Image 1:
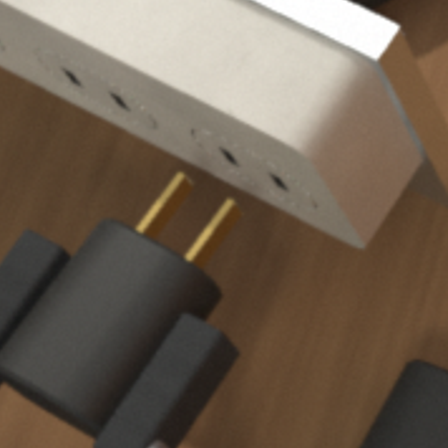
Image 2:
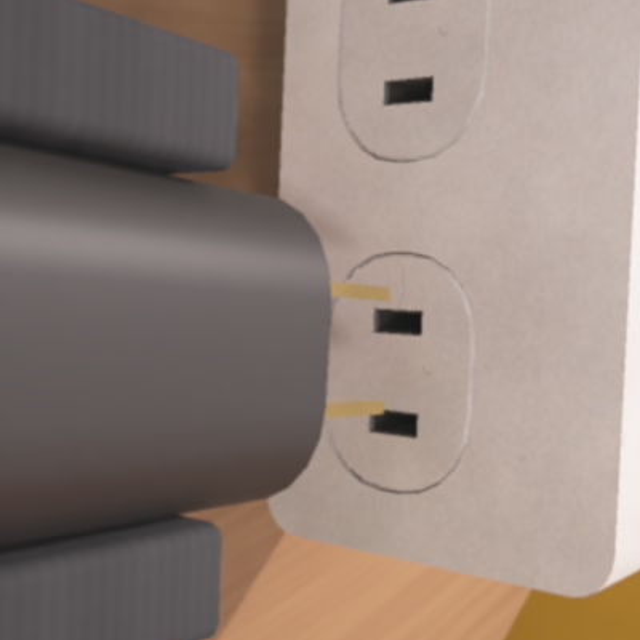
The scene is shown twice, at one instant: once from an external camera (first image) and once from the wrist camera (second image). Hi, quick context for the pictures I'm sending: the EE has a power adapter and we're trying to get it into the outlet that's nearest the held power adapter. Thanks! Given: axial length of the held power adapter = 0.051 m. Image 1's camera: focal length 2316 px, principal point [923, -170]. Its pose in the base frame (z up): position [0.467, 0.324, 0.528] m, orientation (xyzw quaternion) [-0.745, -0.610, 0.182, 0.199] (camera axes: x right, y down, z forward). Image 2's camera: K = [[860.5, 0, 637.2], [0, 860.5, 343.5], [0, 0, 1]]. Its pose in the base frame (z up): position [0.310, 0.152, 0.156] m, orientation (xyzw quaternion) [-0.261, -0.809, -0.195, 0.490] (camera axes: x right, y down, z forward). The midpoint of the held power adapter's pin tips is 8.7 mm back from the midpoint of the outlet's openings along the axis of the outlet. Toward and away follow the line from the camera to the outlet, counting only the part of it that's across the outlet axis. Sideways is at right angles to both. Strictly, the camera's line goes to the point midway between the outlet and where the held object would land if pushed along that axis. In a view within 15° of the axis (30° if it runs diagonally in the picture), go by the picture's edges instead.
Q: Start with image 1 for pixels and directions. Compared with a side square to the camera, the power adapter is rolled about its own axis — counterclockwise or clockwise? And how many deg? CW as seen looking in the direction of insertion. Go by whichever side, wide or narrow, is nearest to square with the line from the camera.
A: counterclockwise, 28°
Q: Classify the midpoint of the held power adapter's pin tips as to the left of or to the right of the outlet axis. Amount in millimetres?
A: left, 4.5 mm
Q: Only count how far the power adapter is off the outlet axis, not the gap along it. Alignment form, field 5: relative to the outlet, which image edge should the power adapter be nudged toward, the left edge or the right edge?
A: Right edge
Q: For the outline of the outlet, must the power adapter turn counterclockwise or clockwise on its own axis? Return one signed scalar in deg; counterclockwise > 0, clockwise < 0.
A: 0
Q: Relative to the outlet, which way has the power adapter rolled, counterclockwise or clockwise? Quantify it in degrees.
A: 0°
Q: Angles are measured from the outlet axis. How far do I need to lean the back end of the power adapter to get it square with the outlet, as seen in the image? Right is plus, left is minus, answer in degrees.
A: 2°
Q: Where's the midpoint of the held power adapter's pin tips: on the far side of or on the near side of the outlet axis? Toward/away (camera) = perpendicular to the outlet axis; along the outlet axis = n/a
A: near side
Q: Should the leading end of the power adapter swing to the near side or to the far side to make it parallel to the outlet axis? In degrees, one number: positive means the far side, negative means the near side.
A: -1
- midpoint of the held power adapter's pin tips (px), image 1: [211, 191]
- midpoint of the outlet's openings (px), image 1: [253, 169]
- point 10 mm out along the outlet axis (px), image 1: [225, 210]
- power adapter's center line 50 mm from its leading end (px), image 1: [55, 401]
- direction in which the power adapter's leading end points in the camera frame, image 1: [0.47, -0.75, 0.47]
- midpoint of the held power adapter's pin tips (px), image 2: [367, 349]
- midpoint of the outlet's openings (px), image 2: [395, 372]
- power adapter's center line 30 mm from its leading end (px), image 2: [111, 344]
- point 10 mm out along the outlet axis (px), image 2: [334, 375]
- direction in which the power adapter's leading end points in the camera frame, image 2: [0.42, 0.02, 0.91]
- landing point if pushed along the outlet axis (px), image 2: [418, 348]
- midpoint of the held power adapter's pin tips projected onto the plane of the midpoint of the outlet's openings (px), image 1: [236, 156]
